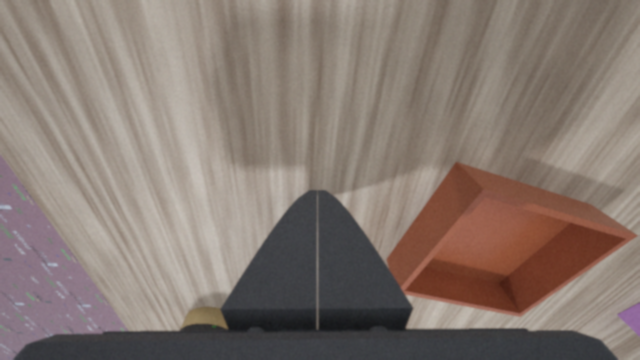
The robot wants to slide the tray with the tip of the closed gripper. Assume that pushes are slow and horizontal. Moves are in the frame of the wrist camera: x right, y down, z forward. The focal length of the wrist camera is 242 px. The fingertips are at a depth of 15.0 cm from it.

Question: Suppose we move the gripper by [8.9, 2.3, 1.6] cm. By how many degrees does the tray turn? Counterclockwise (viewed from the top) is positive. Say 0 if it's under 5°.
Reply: 0
